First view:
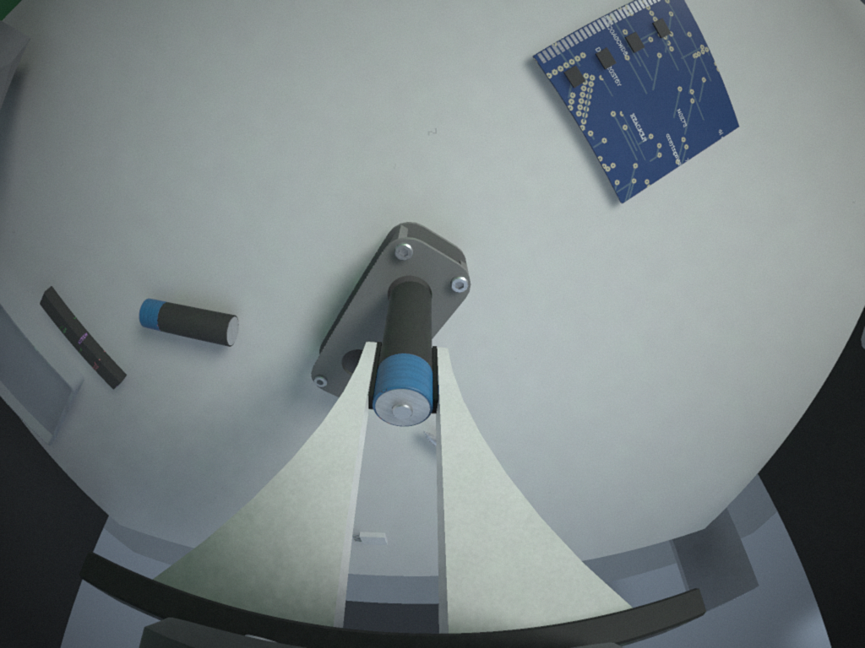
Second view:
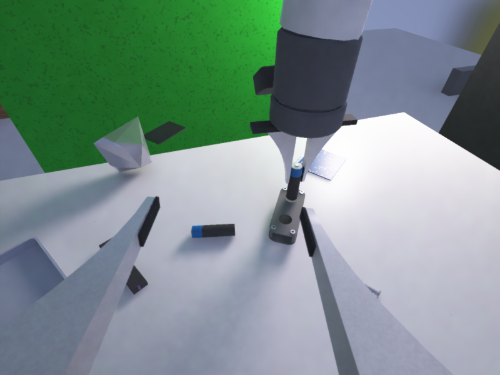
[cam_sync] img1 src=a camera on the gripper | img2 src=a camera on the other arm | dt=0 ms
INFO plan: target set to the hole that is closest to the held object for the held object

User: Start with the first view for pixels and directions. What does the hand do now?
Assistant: It's lined up and straight, so push it straight in.
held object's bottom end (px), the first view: [410, 299]
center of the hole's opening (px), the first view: [409, 295]
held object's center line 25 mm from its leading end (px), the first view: [407, 343]
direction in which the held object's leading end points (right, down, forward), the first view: [-0.01, -0.57, 0.82]
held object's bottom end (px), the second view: [291, 196]
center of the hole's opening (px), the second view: [291, 197]
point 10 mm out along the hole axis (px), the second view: [292, 192]
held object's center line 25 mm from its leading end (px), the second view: [294, 182]
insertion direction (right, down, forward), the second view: [-0.02, 0.74, 0.67]
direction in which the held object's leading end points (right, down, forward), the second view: [-0.01, 0.74, 0.67]
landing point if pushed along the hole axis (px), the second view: [291, 198]
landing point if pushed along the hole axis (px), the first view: [410, 296]
